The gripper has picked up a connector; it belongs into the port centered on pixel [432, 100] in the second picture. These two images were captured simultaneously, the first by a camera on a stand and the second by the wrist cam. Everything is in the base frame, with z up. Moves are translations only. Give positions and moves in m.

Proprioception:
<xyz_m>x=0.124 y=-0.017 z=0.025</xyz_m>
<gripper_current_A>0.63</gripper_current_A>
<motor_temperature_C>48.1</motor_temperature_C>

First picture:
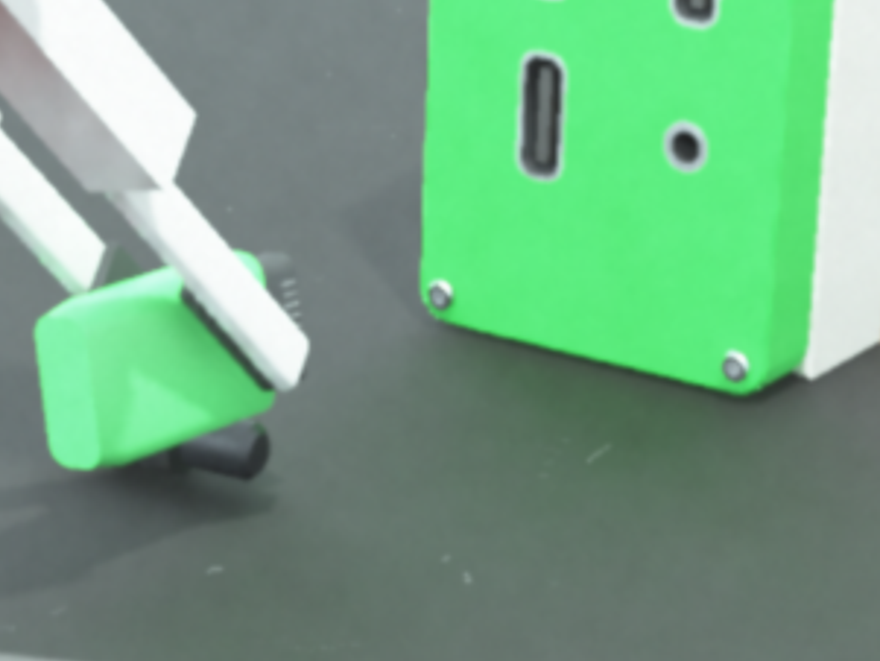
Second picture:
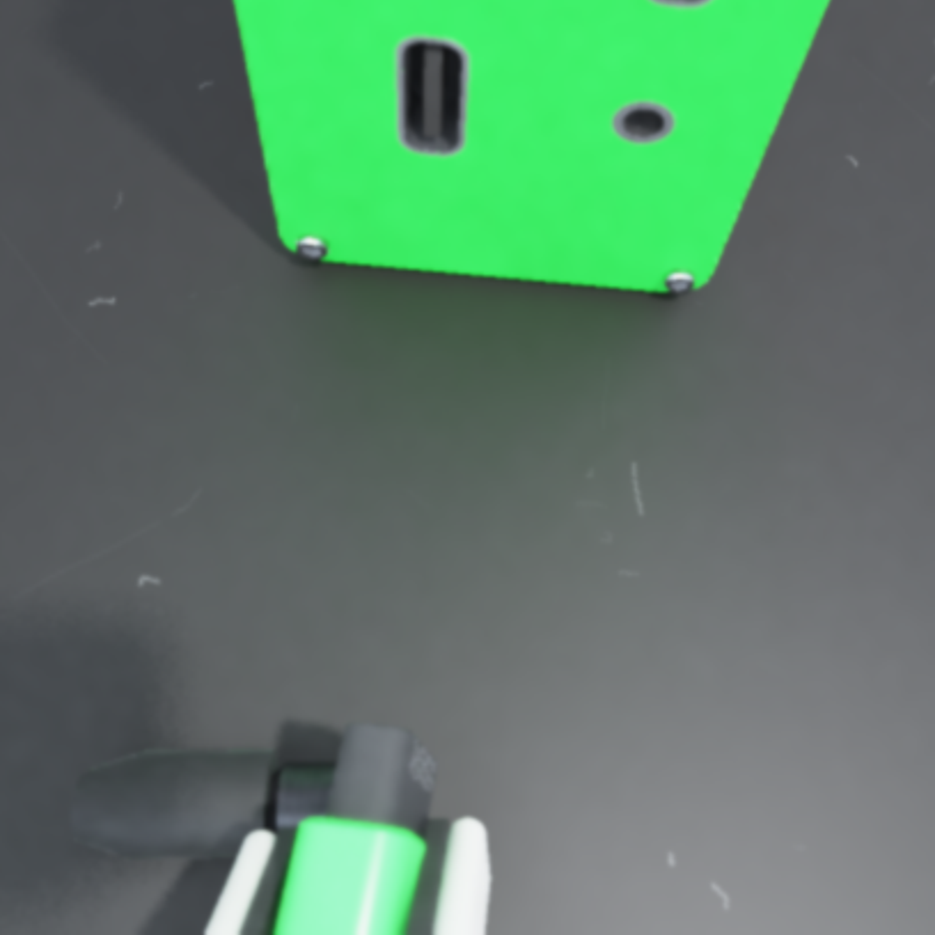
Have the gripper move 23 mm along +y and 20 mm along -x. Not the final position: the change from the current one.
x=-0.020 y=0.023 z=0.000
